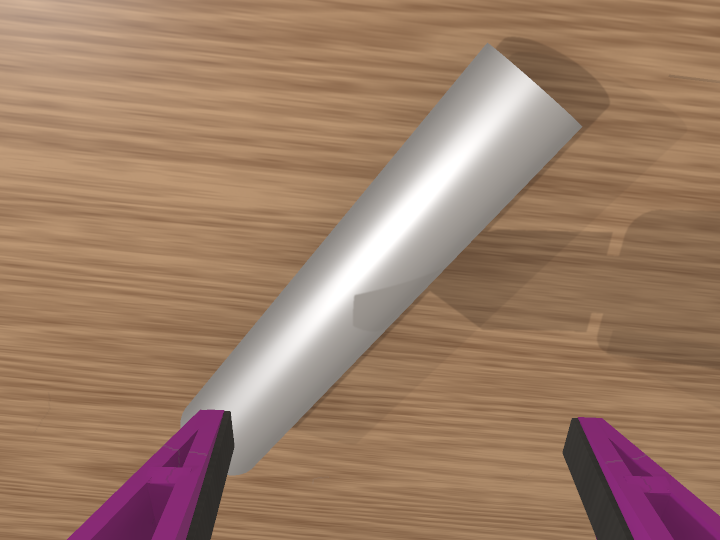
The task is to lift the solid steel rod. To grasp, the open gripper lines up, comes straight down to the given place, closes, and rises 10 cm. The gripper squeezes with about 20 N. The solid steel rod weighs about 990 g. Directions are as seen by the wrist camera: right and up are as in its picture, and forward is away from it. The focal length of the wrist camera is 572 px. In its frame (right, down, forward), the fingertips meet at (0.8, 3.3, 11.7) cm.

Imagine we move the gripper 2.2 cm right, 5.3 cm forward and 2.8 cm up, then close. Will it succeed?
No

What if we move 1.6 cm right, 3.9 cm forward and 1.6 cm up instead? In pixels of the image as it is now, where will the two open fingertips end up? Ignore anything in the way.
(323, 330) and (572, 336)

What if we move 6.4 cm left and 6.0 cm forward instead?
(69, 374) and (290, 378)

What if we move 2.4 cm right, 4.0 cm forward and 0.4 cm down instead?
(353, 400) and (601, 405)

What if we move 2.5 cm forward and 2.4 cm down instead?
(255, 498) and (530, 503)

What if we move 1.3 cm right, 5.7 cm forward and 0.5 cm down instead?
(318, 391) and (541, 395)
